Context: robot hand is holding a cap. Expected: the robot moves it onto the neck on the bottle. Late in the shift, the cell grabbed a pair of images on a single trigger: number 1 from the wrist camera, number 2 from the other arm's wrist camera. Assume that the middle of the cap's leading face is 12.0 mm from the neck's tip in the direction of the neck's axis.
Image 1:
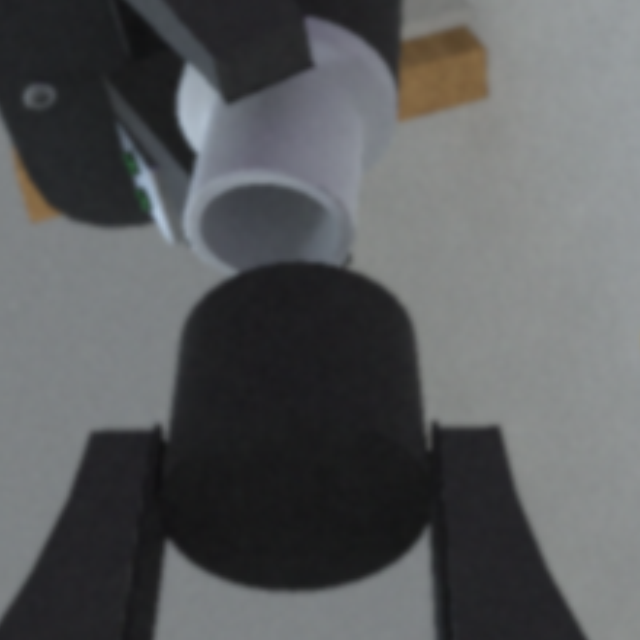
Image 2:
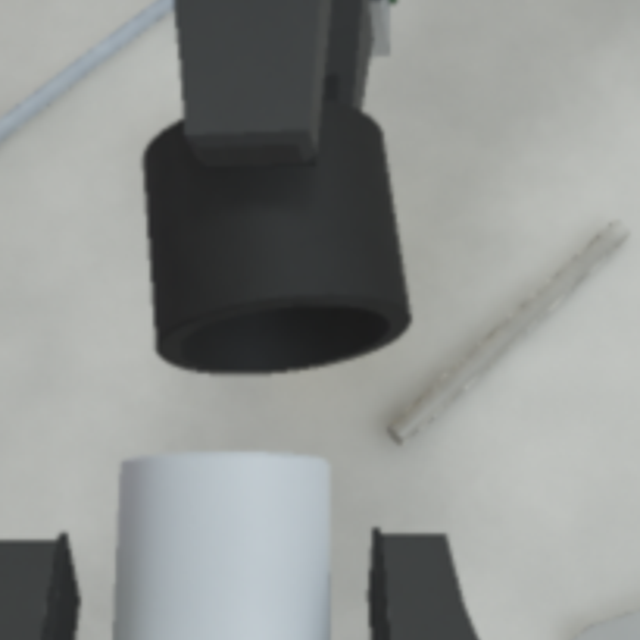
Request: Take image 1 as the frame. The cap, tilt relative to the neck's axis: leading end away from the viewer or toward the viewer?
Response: Away

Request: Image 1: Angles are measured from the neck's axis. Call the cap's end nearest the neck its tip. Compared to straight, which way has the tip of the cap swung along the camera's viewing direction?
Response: Away from the camera

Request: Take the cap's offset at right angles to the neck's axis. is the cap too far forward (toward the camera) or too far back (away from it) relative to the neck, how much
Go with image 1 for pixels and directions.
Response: too far back, 4.4 mm

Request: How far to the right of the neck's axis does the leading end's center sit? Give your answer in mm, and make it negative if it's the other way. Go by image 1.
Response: +5.0

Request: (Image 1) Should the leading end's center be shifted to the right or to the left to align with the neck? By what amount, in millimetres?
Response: Left, 5.0 mm

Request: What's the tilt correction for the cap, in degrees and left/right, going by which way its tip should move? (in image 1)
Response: 4° right
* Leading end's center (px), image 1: (298, 348)
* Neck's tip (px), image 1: (269, 232)
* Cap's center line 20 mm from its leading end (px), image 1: (297, 505)
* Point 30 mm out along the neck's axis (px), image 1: (231, 471)
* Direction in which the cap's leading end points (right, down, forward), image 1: [-0.05, -0.53, 0.85]
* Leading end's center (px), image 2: (284, 340)
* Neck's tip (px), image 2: (225, 460)
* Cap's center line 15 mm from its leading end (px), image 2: (269, 200)
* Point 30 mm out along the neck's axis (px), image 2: (230, 155)
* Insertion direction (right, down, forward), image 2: [0.01, 0.95, -0.30]
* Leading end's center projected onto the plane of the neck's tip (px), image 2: (284, 464)
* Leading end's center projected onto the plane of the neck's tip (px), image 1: (308, 263)
